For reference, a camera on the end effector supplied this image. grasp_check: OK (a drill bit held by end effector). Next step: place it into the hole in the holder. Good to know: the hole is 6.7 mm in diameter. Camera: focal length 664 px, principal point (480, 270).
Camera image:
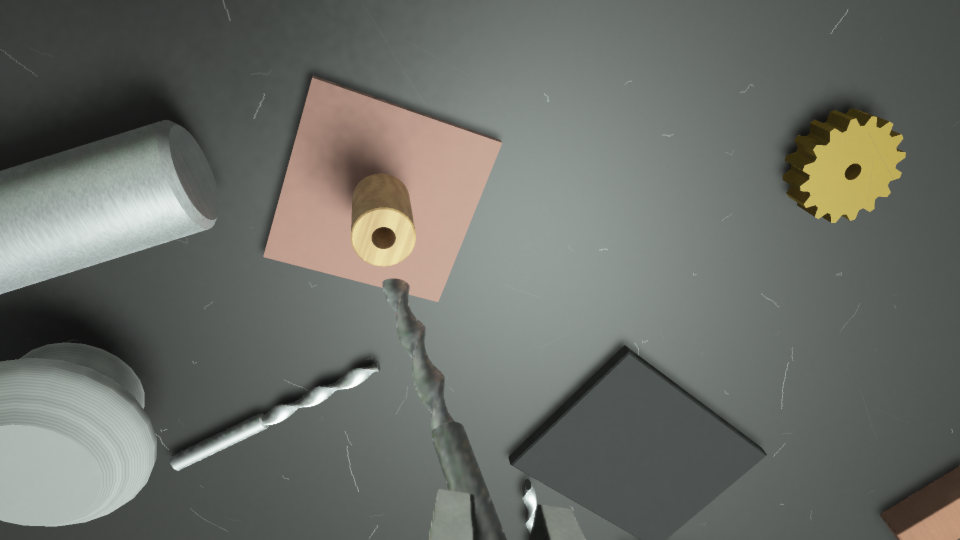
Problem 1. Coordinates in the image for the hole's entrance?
(383, 238)
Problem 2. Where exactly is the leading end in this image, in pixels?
(394, 283)
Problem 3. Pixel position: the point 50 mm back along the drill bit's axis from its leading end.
(453, 449)
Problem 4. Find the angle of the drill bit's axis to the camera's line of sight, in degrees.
38 deg
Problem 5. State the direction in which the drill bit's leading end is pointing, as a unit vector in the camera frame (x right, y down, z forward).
[-0.30, -0.56, 0.77]
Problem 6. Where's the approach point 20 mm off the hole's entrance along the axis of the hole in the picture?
(385, 271)
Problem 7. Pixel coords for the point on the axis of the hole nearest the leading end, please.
(387, 292)
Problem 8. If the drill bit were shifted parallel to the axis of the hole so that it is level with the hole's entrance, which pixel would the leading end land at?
(390, 230)
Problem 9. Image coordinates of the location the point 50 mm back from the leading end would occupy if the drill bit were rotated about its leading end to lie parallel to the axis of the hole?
(407, 425)
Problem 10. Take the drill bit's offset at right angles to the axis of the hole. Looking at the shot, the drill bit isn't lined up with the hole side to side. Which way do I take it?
Left
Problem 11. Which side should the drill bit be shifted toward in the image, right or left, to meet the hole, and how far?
Left, 2 mm
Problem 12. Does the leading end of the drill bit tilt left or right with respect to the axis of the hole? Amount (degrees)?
left, 9 deg
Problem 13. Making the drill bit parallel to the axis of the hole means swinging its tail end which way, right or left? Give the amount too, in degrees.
left, 9 deg
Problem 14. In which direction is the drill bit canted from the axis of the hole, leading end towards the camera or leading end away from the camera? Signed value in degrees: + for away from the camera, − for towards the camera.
-9
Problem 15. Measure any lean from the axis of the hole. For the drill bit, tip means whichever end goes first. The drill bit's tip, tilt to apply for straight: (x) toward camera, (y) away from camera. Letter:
y
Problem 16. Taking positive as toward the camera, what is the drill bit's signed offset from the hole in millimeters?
+2 mm
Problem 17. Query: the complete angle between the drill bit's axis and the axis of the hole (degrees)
12 deg
